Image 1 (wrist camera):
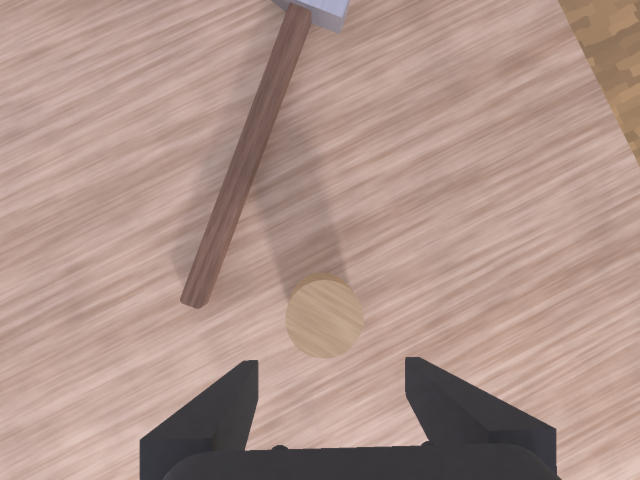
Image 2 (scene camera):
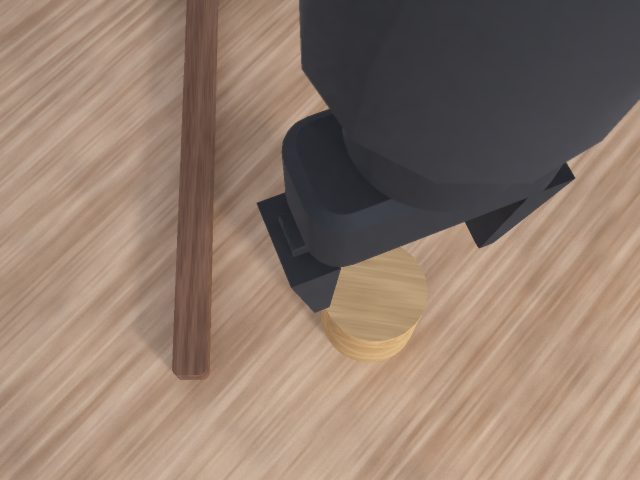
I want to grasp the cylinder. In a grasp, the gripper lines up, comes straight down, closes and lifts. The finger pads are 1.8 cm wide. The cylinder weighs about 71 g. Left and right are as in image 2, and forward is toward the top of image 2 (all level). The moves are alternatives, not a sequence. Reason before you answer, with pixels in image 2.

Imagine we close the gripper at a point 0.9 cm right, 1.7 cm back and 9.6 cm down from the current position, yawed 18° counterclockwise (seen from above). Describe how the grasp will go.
Open fingertips: (348, 390) and (443, 309)
Their height above the table: 3.0 cm
Way in: clear.
The fingers overlap it by 2.3 cm from their tips.
They meet a corner or a slope.
That's too steep for friction to hold.
Answer: It slips out as the fingers close.

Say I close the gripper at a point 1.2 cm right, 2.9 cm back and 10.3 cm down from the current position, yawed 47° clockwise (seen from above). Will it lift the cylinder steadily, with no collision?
Open fingertips: (344, 347) and (461, 401)
Their height above the table: 2.3 cm
Way in: a finger hits the cylinder at (343, 317).
Answer: No.

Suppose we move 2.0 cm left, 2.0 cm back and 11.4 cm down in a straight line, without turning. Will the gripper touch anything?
Path of the gripper's tip: (396, 259) to (339, 361)
Height above the table: 12.6 cm to 1.1 cm
After 7.6 cm, a finger hits the cylinder at (425, 305).
Answer: Yes

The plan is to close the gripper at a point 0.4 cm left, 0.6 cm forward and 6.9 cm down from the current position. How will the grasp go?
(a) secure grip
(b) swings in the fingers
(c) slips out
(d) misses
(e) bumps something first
Open fingertips: (311, 317) and (434, 268)
Their height above the table: 5.6 cm
Way in: clear.
Between the pads: nothing. They close 0.3 cm short of it.
Answer: d
